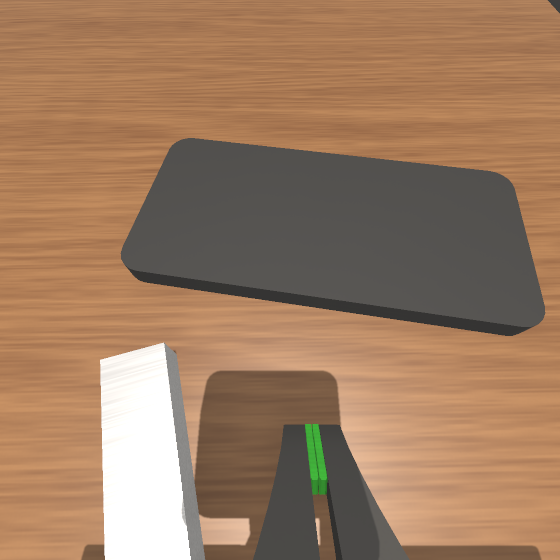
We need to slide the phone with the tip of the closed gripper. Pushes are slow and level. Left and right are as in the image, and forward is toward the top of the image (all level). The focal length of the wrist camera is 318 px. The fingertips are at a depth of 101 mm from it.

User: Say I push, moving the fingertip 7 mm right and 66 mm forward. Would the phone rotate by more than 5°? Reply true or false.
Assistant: false

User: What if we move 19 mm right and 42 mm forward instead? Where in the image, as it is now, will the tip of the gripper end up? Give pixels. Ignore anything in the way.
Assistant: (357, 309)

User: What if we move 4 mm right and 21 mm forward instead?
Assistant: (318, 364)

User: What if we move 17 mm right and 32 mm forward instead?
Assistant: (352, 333)
